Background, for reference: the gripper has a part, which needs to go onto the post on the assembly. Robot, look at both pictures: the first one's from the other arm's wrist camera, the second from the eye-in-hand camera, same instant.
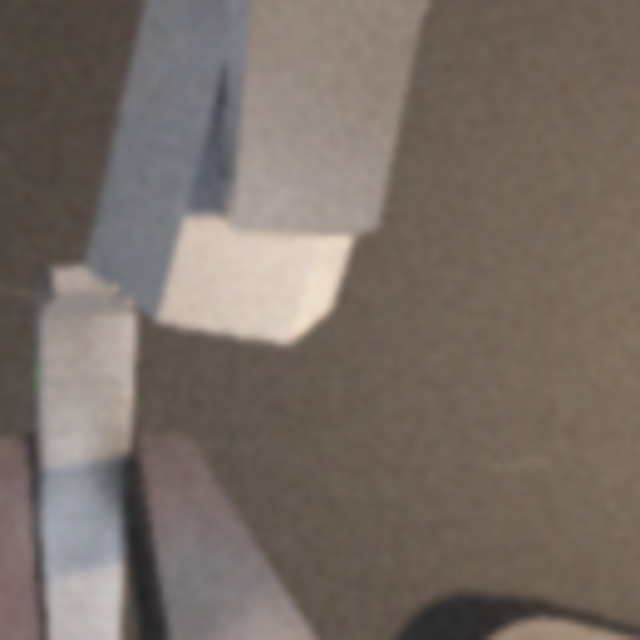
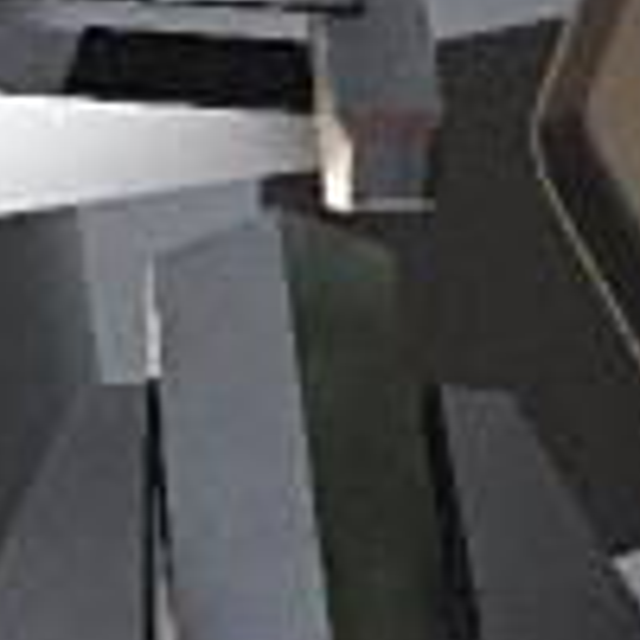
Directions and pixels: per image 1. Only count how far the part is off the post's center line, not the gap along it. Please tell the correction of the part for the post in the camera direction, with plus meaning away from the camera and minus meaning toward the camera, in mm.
+8.3 mm
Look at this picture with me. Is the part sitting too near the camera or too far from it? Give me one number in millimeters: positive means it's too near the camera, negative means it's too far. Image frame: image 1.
+8.3 mm
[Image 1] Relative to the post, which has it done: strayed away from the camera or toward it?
toward
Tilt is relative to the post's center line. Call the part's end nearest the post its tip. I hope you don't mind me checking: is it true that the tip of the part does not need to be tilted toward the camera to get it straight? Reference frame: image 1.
Yes
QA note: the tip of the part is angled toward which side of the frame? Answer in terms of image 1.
Left
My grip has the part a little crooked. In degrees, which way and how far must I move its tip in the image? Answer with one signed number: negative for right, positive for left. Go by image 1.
-10°
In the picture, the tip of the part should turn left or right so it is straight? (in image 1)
right
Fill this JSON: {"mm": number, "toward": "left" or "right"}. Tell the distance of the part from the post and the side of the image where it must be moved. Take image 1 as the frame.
{"mm": 11.6, "toward": "left"}
